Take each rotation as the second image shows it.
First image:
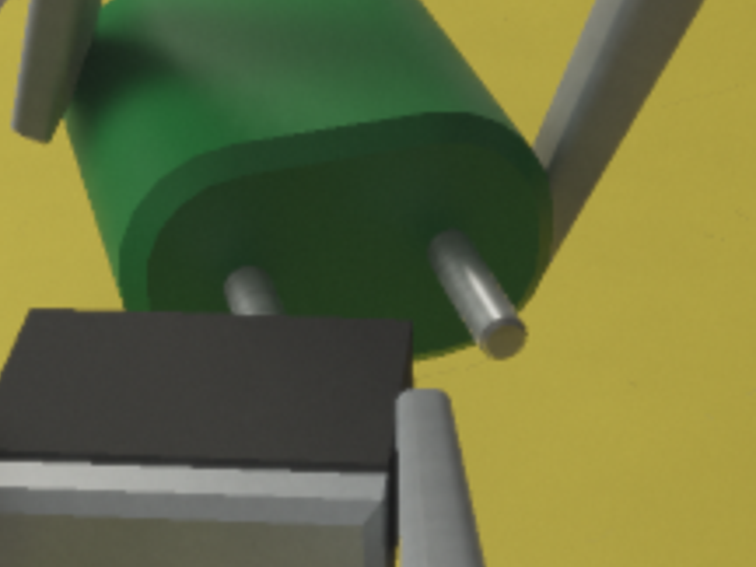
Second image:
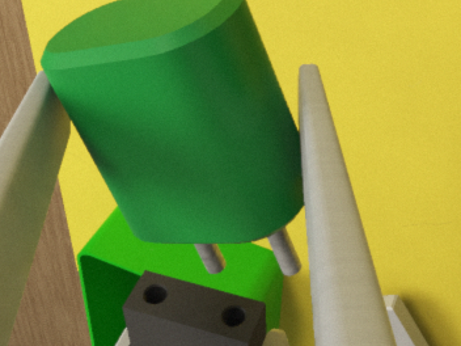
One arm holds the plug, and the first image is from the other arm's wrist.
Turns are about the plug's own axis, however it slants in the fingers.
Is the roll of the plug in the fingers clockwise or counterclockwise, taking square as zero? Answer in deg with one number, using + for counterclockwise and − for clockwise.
-24
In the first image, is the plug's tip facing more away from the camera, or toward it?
toward
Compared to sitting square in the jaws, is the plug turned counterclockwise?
no
